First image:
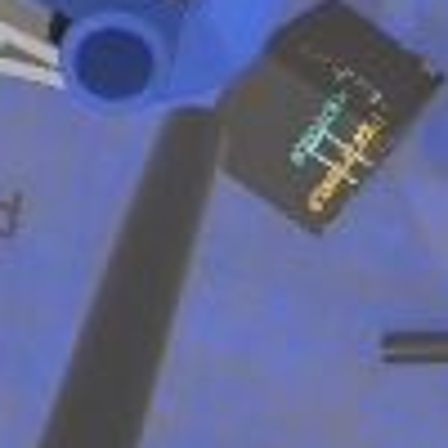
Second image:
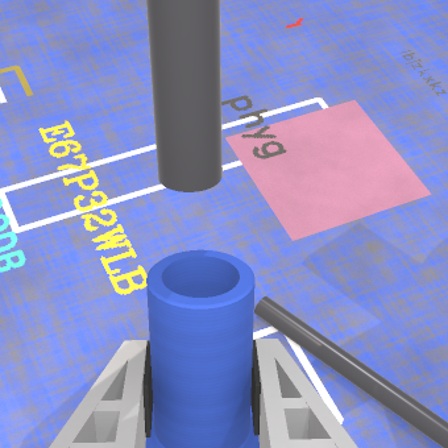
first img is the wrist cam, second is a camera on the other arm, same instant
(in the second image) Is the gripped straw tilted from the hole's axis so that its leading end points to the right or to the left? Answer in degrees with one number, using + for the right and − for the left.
1
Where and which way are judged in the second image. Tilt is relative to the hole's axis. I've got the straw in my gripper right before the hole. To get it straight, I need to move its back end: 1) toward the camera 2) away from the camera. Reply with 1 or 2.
2
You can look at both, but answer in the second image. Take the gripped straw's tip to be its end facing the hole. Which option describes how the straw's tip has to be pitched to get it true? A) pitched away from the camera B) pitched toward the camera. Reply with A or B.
B
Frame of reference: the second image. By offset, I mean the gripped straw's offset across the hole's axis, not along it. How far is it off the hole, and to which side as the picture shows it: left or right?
1.4 mm to the left
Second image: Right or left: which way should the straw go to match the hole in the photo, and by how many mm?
Right, 1.4 mm
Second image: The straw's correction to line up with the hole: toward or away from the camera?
Toward
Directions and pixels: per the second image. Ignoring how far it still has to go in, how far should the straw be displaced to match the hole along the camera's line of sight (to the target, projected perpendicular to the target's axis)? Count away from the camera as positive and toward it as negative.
-14.1 mm
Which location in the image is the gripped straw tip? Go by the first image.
(191, 137)
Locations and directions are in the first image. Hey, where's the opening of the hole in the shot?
(113, 64)
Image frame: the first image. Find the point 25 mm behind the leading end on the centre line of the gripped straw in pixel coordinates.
(164, 214)
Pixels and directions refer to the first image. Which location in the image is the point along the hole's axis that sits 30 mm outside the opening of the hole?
(82, 158)
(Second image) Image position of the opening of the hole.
(200, 276)
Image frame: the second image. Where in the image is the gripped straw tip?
(190, 175)
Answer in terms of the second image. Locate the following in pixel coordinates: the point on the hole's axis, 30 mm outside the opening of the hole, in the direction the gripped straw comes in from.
(198, 87)
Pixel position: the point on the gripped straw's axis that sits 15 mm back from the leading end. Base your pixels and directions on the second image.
(186, 87)
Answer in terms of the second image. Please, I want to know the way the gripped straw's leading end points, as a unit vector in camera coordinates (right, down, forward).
[0.00, 0.77, 0.64]
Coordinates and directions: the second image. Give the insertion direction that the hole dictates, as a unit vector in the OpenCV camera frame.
[-0.01, 0.81, 0.58]
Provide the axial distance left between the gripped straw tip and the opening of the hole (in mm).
10.3
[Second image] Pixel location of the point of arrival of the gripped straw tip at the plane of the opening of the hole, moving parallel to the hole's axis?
(191, 231)
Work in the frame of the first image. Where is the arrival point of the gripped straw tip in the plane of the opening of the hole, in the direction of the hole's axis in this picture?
(198, 106)
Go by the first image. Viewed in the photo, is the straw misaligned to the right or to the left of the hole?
Right
